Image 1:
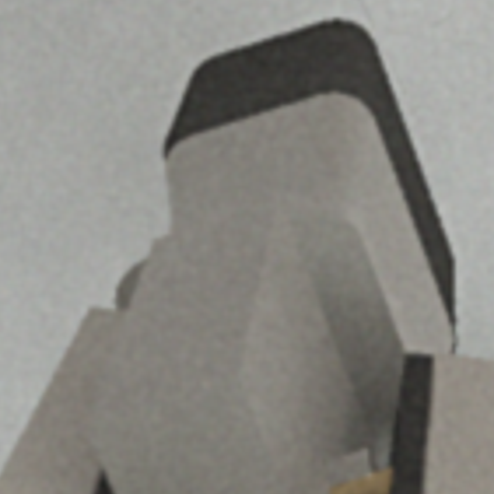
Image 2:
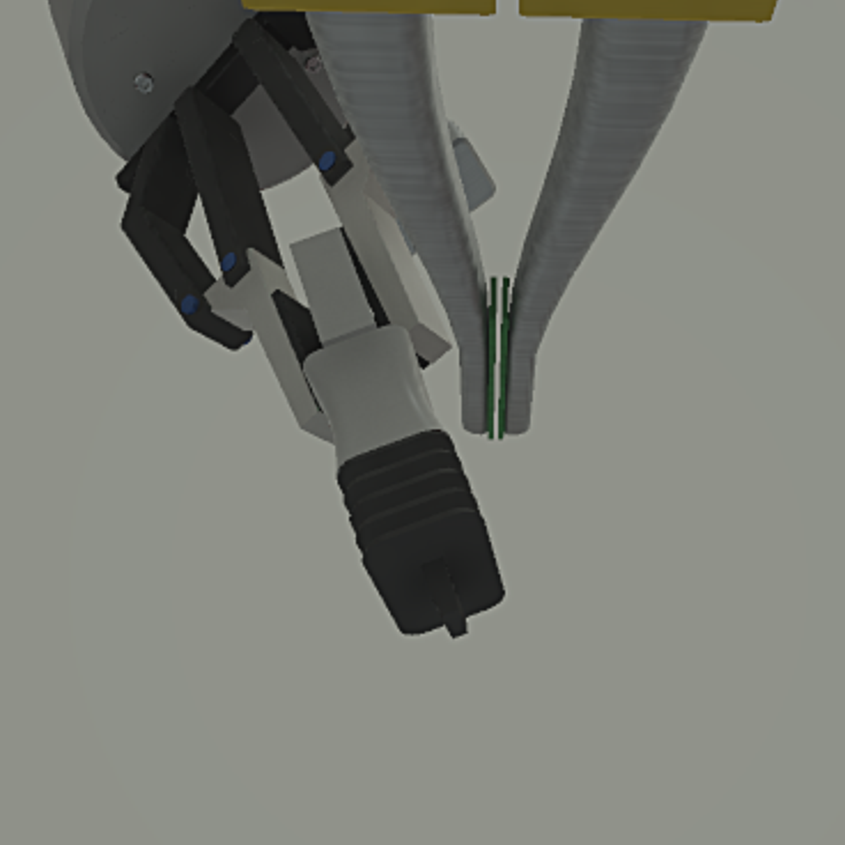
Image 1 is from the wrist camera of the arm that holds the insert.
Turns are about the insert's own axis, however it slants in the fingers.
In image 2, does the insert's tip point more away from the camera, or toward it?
Toward
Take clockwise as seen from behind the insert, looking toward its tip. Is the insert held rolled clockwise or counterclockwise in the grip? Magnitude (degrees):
27 degrees counterclockwise
